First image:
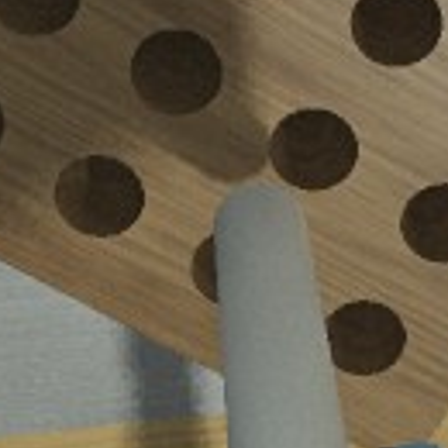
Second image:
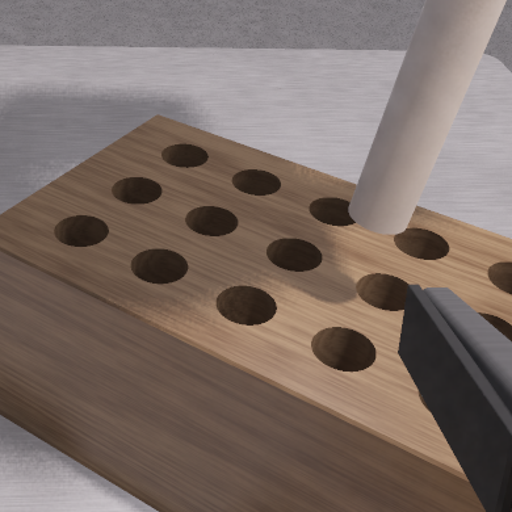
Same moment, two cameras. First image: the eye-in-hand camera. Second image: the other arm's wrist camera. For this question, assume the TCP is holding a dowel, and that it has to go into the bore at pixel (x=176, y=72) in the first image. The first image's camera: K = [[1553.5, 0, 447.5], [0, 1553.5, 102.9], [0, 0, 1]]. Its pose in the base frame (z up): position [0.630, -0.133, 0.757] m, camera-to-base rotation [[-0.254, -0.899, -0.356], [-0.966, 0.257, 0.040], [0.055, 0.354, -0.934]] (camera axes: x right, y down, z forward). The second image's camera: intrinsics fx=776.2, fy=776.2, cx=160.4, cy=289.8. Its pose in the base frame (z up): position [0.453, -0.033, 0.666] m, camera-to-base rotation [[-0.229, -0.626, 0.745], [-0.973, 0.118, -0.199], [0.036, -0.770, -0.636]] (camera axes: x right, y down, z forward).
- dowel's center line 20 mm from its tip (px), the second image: (417, 117)
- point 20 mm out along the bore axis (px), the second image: (309, 170)

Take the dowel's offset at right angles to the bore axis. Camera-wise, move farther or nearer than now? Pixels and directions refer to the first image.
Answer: Nearer
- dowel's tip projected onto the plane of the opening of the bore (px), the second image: (357, 295)

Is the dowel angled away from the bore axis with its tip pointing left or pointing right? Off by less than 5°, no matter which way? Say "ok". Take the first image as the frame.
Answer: left

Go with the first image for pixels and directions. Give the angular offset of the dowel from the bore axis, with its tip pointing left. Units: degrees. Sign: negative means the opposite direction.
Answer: 6.5
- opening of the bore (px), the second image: (294, 254)
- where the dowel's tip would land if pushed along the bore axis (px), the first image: (267, 163)
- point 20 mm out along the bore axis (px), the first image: (157, 130)
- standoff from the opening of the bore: 19 mm

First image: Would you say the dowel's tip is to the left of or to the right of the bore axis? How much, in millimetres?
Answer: right, 14 mm

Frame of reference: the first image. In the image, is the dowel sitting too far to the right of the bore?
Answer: Yes
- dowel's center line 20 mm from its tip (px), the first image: (269, 306)
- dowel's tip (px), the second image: (377, 216)
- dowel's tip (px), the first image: (259, 224)

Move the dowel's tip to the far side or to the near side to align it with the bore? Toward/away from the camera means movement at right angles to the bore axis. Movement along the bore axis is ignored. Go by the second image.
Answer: far side

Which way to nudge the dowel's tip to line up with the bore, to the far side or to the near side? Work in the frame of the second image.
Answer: far side
